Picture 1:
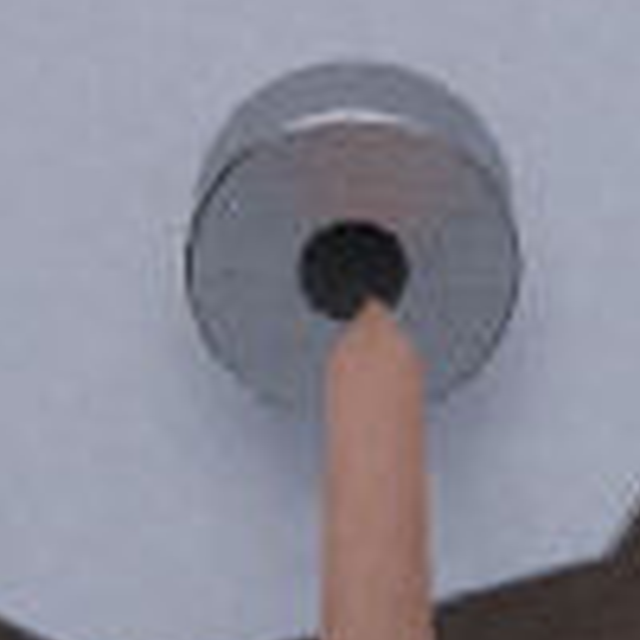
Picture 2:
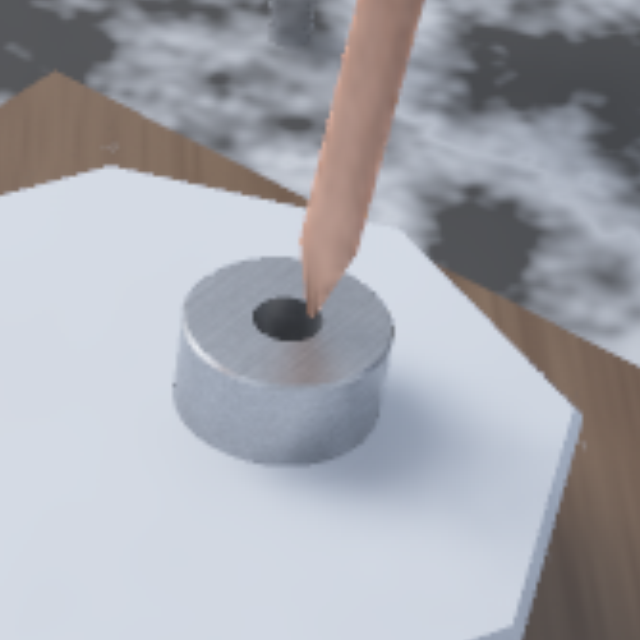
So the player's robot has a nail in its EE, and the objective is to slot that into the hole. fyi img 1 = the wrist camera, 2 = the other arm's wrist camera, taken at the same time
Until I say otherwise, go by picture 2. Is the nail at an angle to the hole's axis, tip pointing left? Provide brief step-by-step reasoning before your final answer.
Tip at [311, 314]
30 mm back along its center line: [379, 46]
If it were straight, that would be at [356, 37]
The difference has a component of 23.8 px right
At about 11.48 px/mm, that's 23.8 / 11.48 = 2.1 mm
Its tail end leans asin(2.1 / 30) = 4° that way, so its tip points left
Answer: yes

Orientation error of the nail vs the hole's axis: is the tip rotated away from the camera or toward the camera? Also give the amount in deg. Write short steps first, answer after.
Tip at [311, 314]
30 mm back along its center line: [379, 46]
If it were straight, that would be at [356, 37]
The difference has a component of 5.7 px toward the camera
At about 6.21 px/mm, that's 5.7 / 6.21 = 0.9 mm
Its tail end leans asin(0.9 / 30) = 2° that way, so its tip points away from the camera
Answer: away, 2 deg

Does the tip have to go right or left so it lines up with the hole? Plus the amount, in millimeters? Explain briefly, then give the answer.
Tip at [311, 314], hole at [288, 319]
Gap along the axis ≈ 0.7 mm
Pushed straight in, it lands at [310, 319]
Its miss has a component of 22.3 px right
Scale that way ≈ 10.25 px/mm
Offset = 22.3 / 10.25 = 2.2 mm
Answer: left, 2.2 mm
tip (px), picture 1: [373, 303]
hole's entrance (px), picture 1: [353, 271]
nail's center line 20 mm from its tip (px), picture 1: [375, 481]
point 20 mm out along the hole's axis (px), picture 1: [351, 421]
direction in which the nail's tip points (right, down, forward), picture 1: [-0.03, -0.31, 0.95]
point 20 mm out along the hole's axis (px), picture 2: [315, 142]
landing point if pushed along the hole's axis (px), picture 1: [373, 298]

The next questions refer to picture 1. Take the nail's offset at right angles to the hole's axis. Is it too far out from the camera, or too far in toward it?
Too far out from the camera, 1.8 mm.

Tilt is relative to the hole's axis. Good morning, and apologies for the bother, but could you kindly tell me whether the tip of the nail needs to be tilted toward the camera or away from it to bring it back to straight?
Away
